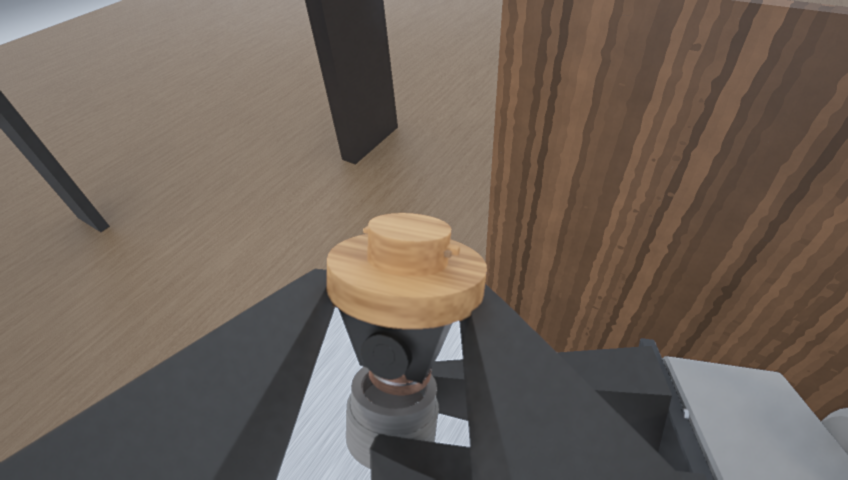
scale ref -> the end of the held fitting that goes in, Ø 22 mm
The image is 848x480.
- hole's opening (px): (394, 384)
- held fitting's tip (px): (399, 375)
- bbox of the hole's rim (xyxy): [363, 365, 425, 407]
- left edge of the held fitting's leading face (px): (370, 373)
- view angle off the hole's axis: 51°
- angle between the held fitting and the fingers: 90°
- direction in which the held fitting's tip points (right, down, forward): [-0.08, 0.93, 0.36]
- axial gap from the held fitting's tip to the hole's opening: 3 mm
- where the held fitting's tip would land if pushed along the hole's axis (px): (399, 382)
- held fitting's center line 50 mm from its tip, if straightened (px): (409, 244)
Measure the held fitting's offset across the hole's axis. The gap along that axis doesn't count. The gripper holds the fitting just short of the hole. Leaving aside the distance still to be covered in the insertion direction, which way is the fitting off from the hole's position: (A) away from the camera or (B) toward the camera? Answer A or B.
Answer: A
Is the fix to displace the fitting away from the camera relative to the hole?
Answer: No
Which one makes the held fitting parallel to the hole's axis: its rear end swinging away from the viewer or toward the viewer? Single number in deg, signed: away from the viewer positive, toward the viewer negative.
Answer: 0
